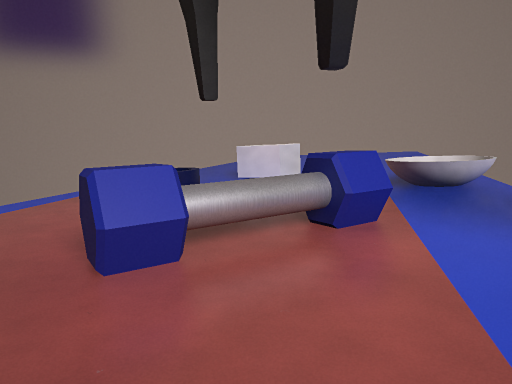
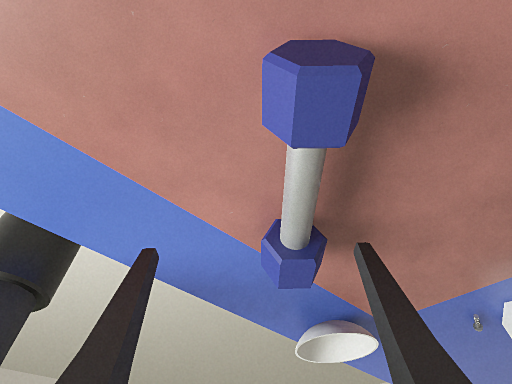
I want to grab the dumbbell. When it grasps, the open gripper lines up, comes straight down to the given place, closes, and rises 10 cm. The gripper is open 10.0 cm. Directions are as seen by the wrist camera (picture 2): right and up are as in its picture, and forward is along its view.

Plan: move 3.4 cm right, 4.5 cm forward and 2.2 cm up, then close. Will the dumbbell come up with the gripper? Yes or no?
No
